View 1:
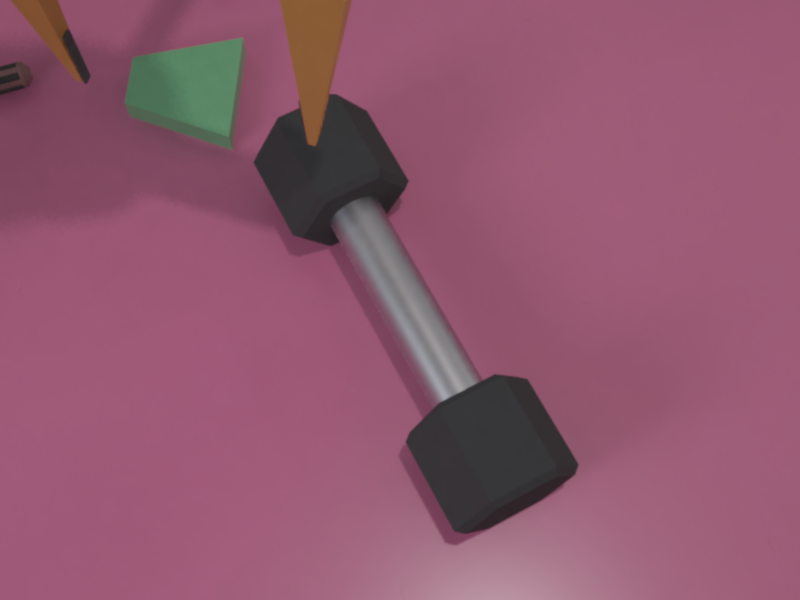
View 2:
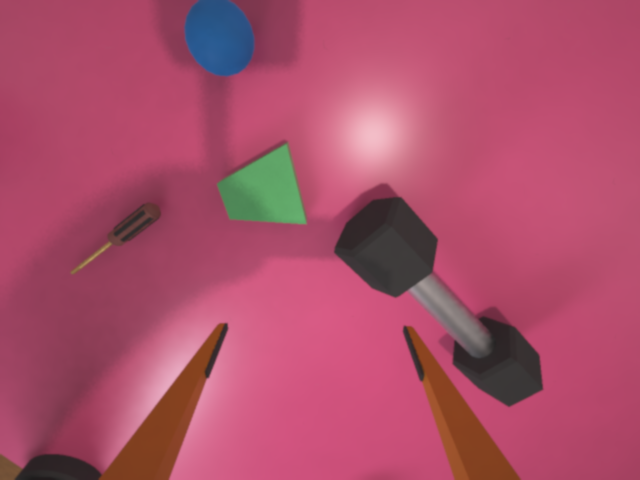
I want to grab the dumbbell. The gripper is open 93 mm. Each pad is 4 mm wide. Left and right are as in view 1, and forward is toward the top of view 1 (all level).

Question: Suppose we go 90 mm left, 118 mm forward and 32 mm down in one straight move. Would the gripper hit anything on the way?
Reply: No
